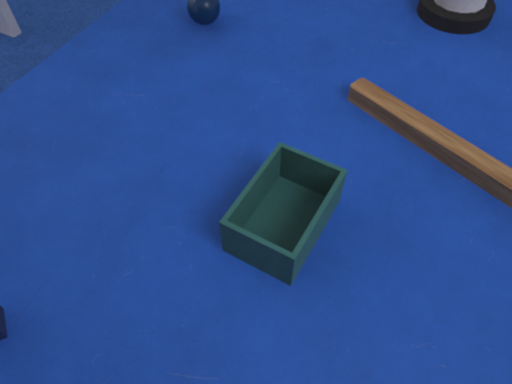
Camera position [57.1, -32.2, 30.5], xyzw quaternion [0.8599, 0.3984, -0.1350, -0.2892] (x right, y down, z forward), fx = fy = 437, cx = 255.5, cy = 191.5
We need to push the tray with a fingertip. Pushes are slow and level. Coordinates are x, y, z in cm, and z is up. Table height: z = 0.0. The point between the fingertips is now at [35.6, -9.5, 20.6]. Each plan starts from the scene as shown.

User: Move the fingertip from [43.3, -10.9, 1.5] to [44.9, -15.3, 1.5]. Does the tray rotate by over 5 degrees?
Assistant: Yes.

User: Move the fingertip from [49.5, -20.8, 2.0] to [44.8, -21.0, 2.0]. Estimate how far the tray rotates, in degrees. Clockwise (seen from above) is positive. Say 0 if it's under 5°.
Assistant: 28

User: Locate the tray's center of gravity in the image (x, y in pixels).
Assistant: [284, 213]

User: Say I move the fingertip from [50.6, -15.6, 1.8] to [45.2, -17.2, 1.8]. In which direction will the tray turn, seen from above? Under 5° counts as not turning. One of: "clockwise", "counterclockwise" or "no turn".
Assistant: no turn

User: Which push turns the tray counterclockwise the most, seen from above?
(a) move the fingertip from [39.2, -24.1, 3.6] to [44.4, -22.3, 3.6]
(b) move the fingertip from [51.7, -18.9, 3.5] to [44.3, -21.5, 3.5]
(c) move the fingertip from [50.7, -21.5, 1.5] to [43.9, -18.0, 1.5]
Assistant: (a)
